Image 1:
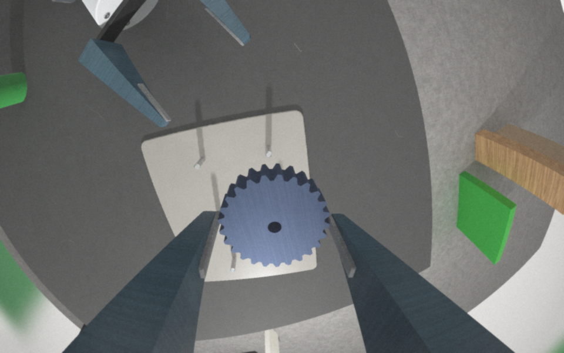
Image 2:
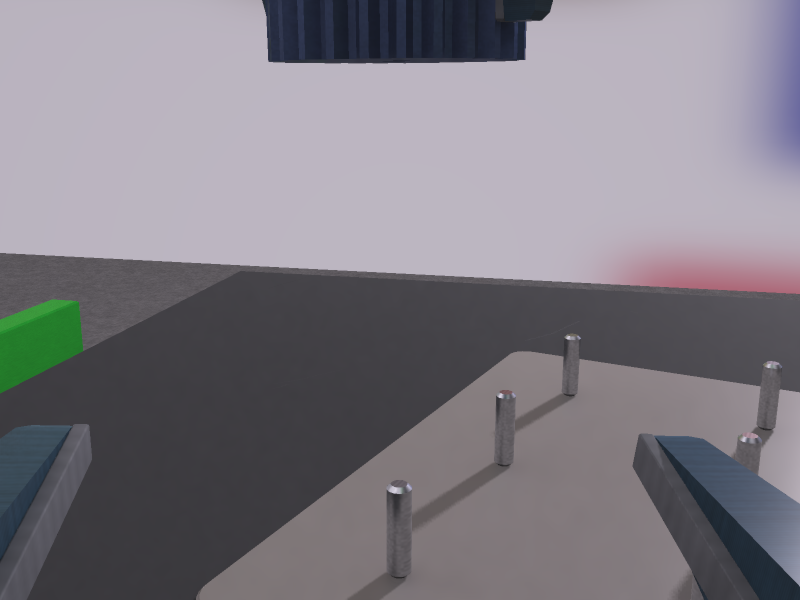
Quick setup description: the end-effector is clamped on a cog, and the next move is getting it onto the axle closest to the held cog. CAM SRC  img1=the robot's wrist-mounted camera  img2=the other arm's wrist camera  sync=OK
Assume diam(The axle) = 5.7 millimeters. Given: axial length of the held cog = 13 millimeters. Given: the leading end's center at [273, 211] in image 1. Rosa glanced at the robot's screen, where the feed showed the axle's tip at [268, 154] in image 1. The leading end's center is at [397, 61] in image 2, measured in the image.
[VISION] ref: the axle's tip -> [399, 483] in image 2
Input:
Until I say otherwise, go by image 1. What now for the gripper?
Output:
Shift the cog 1 mm left. Then guide it straight on.
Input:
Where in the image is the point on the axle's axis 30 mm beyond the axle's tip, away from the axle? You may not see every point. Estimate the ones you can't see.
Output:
[269, 167]
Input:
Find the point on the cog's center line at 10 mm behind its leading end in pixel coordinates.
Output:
[274, 223]
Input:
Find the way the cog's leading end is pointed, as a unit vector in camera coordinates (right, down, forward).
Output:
[-0.07, -0.38, 0.92]
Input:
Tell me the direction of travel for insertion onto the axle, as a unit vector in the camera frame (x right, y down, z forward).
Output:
[-0.07, -0.40, 0.91]
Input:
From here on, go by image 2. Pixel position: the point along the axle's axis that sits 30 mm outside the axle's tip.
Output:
[399, 354]
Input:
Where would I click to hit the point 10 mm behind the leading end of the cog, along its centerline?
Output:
[396, 7]
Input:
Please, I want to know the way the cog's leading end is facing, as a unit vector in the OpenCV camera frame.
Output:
[0.01, 0.97, 0.25]
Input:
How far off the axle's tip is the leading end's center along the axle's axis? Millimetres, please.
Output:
90 mm
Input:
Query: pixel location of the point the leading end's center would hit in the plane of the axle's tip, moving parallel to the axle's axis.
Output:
[396, 483]
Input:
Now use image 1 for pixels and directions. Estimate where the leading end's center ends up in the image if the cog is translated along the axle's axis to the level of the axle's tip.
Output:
[269, 154]
